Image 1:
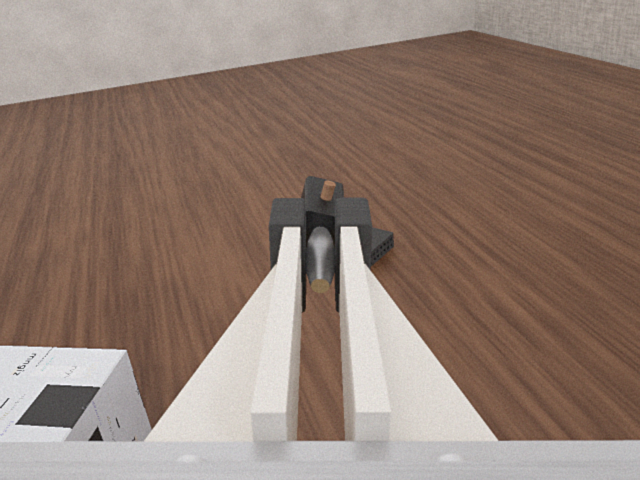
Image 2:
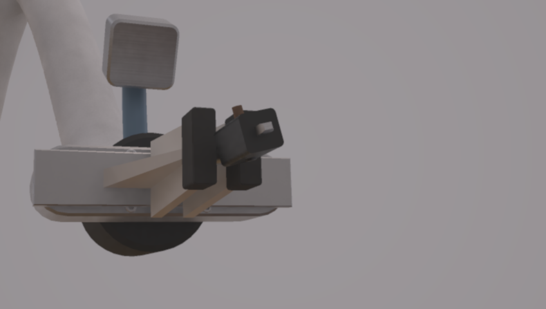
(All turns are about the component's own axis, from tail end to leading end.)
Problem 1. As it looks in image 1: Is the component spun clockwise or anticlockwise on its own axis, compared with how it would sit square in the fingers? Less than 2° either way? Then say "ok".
clockwise
